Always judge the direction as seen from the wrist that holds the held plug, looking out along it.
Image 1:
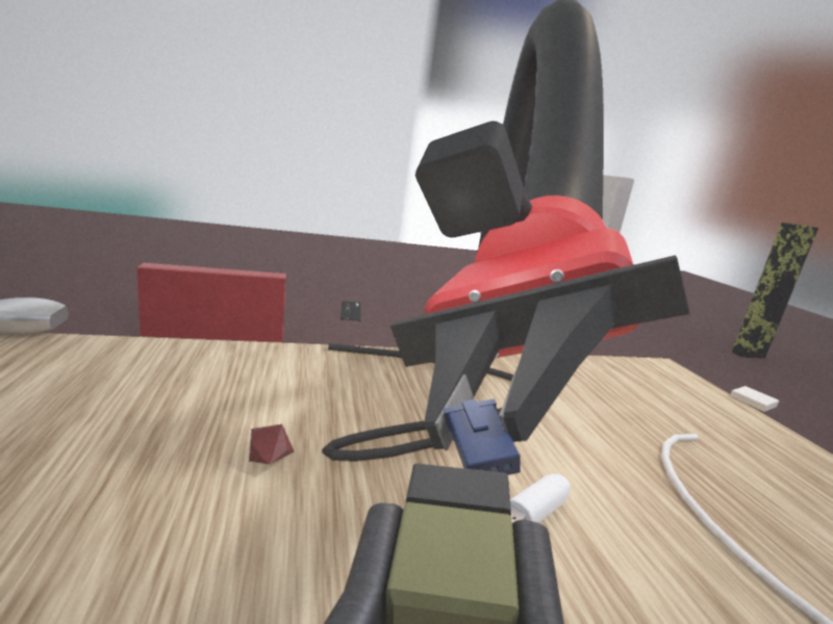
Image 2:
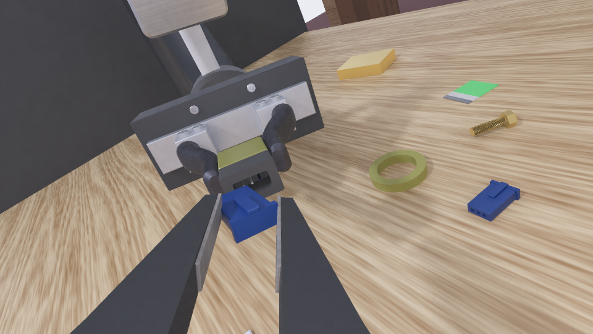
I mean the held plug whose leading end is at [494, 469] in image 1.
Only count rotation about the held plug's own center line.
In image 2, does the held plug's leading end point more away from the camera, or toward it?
away
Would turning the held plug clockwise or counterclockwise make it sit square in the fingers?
clockwise
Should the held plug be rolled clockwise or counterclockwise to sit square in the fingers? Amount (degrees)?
clockwise, 18°
